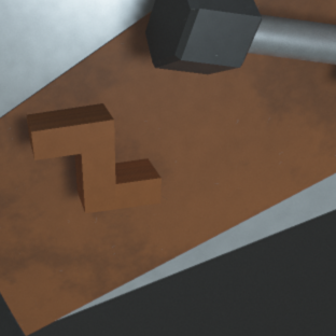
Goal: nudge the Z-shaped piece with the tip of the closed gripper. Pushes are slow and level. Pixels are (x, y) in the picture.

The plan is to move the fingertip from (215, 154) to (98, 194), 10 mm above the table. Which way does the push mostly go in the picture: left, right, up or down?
left

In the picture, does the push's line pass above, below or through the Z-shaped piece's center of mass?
Below it

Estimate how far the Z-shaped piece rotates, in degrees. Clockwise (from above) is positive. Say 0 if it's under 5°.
39
